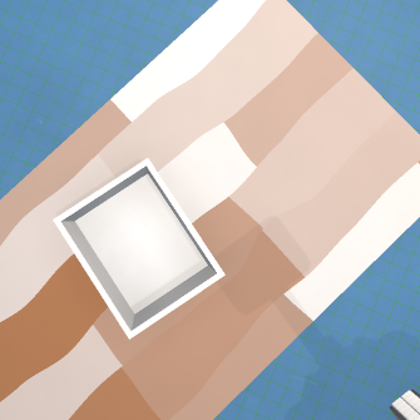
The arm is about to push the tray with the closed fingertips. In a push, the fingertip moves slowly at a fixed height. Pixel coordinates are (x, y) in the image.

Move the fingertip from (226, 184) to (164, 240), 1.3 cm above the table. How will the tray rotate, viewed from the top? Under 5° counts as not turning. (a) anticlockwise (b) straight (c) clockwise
c
